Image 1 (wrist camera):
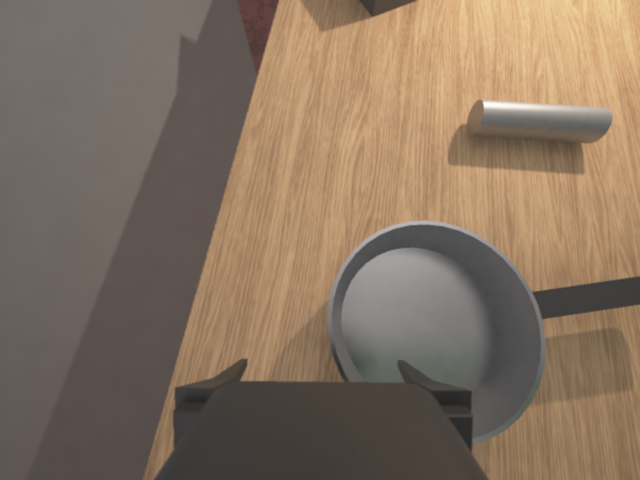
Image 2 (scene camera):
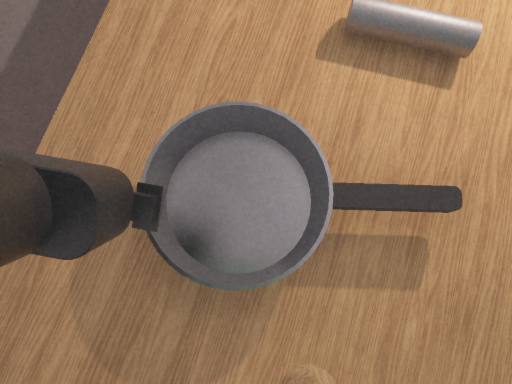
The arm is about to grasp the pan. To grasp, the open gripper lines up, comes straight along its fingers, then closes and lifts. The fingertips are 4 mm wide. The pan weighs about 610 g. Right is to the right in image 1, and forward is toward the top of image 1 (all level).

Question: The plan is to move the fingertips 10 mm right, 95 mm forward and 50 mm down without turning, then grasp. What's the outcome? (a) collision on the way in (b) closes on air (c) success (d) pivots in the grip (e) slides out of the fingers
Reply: b
